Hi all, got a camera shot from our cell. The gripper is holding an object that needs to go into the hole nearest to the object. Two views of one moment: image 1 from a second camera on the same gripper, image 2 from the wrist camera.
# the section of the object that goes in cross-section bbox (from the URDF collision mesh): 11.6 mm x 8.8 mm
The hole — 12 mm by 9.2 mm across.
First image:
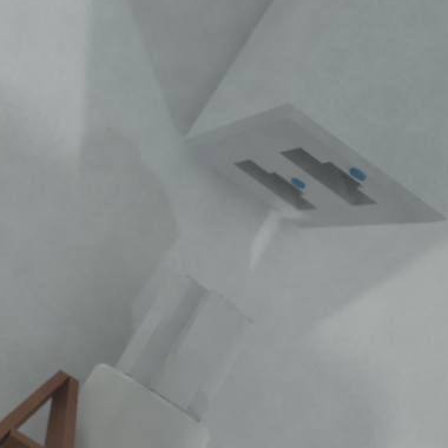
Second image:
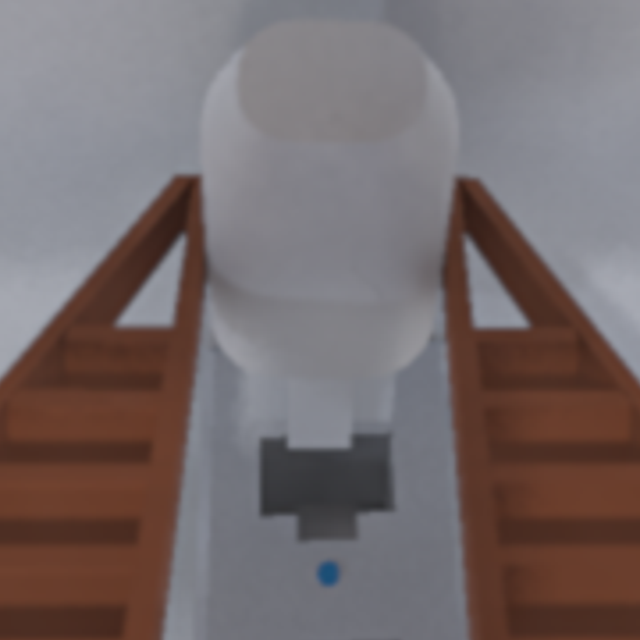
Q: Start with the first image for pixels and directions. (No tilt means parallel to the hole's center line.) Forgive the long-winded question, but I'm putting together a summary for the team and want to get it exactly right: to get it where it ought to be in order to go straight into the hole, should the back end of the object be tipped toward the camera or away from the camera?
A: Away
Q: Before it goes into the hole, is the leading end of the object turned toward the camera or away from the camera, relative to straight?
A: away
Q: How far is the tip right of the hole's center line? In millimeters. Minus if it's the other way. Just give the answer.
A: 0.7
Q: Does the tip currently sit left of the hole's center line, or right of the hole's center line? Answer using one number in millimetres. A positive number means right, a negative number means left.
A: 0.7
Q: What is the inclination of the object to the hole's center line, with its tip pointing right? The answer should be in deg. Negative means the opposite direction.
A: -0.6
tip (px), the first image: [213, 298]
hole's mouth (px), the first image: [275, 185]
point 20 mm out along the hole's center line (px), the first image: [200, 309]
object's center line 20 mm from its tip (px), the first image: [134, 431]
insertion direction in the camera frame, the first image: [0.53, -0.81, 0.27]
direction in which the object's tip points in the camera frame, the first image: [0.52, -0.80, 0.31]
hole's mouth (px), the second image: [327, 474]
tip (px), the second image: [320, 381]
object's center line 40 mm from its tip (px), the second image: [330, 131]
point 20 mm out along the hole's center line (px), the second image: [330, 370]
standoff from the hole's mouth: 17.8 mm
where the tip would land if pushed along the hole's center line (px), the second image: [317, 473]
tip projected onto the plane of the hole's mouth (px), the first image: [279, 189]
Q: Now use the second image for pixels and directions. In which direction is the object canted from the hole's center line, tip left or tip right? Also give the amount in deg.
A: left, 0.3°
